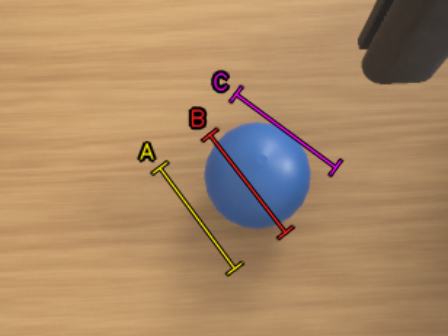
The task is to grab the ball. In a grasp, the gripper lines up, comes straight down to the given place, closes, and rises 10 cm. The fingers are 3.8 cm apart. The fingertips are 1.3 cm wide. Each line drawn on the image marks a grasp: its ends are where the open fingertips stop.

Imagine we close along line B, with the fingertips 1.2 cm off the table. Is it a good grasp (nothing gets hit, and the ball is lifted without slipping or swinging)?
Yes.
